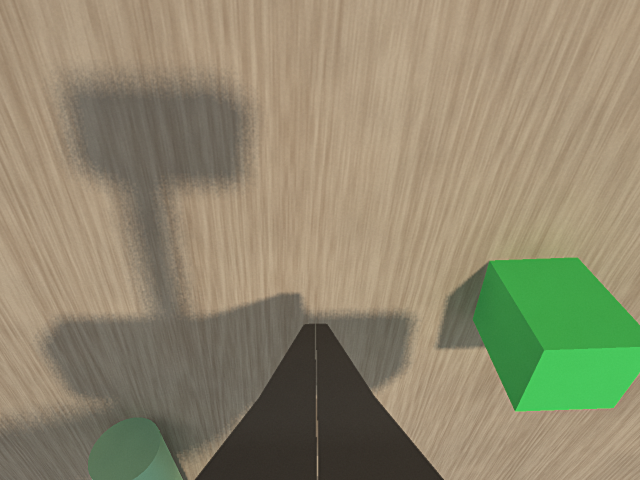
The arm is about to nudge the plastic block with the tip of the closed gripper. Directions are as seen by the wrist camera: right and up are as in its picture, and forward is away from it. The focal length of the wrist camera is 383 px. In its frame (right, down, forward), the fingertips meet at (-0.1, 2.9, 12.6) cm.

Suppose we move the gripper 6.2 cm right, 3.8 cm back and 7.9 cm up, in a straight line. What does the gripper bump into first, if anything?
Nothing

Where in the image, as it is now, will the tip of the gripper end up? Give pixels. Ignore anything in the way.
(584, 21)

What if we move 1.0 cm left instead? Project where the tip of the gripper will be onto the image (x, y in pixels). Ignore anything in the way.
(285, 327)
